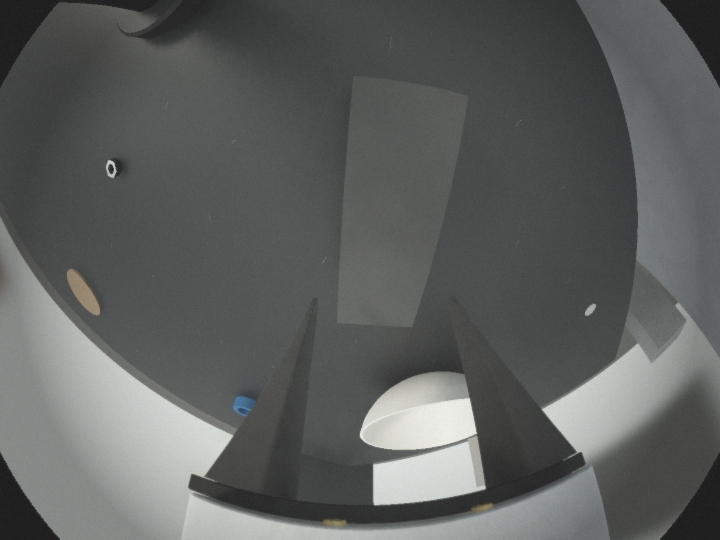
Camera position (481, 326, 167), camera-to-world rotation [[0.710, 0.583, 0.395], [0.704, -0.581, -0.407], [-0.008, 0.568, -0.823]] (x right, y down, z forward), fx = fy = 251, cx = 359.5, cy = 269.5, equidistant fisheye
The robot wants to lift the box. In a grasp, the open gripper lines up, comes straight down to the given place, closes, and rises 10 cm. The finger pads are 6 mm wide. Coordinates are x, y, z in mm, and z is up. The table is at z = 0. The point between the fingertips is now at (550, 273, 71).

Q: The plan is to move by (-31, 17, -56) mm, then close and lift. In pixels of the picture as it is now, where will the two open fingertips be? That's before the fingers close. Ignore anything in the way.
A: (310, 203) and (417, 201)

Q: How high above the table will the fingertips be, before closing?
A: 15 mm

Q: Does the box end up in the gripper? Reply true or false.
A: false

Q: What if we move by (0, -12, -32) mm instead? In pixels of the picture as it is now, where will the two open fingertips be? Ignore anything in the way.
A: (313, 277) and (420, 276)

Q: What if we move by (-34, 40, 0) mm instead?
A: (316, 204) and (478, 206)
